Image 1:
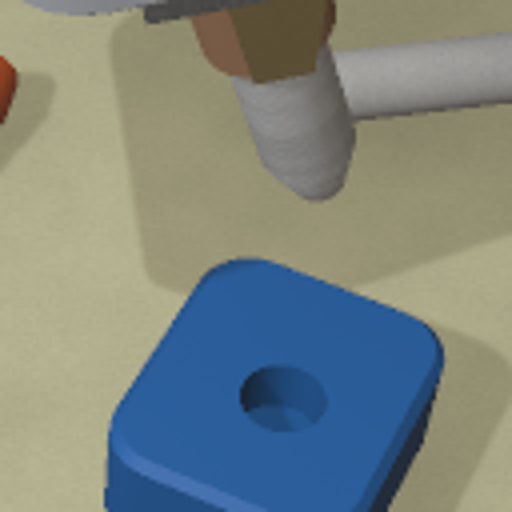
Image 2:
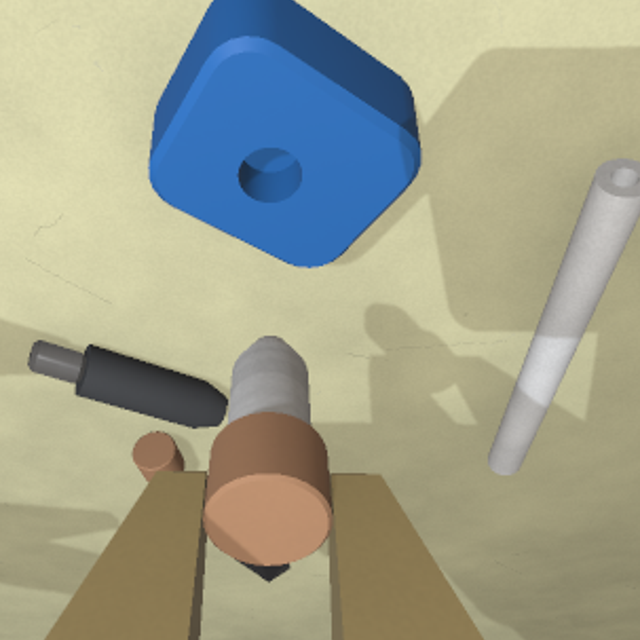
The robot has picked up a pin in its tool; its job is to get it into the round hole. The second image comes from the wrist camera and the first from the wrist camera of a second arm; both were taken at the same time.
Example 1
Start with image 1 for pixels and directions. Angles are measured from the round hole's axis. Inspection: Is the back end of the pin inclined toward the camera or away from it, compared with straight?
The back end is inclined 7° toward the camera.
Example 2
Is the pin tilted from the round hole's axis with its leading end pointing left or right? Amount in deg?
right, 19 degrees
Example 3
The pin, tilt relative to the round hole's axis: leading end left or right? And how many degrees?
right, 19 degrees
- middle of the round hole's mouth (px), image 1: [283, 398]
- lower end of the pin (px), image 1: [320, 182]
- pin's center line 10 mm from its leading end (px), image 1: [301, 124]
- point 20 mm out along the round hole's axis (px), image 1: [301, 295]
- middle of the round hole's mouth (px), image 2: [270, 176]
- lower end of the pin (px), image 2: [270, 352]
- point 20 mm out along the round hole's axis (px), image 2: [270, 259]
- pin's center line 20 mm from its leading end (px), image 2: [269, 432]
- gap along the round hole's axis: 39 mm
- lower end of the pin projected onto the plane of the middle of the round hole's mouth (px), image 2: [270, 176]
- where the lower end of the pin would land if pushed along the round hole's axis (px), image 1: [283, 398]
